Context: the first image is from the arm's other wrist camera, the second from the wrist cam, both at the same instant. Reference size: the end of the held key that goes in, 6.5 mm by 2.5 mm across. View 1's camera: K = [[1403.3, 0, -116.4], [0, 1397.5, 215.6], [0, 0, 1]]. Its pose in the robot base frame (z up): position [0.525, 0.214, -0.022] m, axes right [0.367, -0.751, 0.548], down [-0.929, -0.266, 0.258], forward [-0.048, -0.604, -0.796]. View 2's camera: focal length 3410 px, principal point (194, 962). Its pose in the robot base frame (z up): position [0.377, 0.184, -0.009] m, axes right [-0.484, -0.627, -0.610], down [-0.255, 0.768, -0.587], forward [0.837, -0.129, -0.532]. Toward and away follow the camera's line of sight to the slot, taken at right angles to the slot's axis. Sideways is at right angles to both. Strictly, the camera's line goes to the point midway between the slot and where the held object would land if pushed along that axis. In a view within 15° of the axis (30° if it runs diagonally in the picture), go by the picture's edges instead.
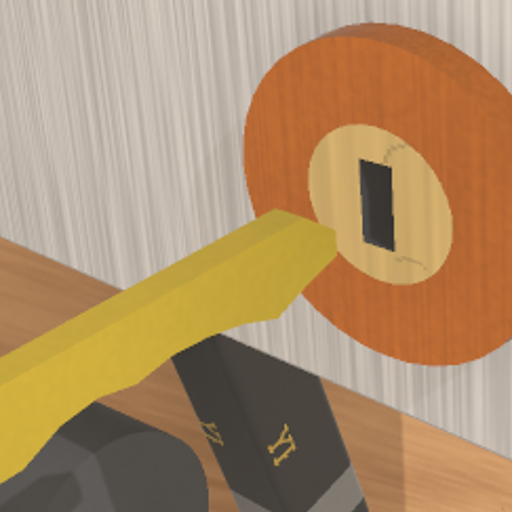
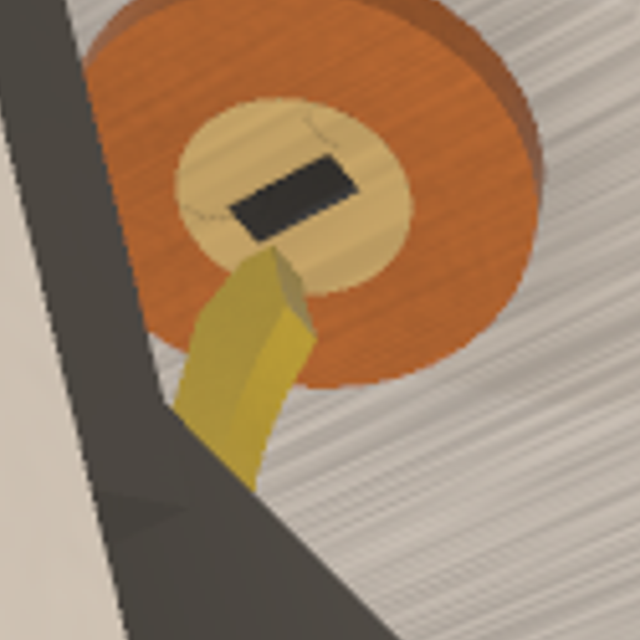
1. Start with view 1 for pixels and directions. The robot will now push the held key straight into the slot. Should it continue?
Yes. It's lined up and straight, so slide it straight in.
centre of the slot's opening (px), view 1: (377, 205)
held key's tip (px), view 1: (322, 237)
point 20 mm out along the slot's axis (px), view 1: (177, 318)
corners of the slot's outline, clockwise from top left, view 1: (358, 157), (391, 167), (395, 252), (363, 241)
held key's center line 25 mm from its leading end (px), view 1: (50, 392)
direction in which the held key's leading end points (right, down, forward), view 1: [0.81, -0.38, 0.44]
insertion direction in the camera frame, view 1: [0.81, -0.38, 0.44]
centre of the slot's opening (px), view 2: (293, 198)
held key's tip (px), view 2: (272, 269)
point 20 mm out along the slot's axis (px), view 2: (226, 451)
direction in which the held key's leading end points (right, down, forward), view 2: [0.18, -0.76, 0.63]
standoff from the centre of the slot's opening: 6.0 mm
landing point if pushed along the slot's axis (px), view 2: (291, 197)
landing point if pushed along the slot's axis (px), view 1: (378, 205)
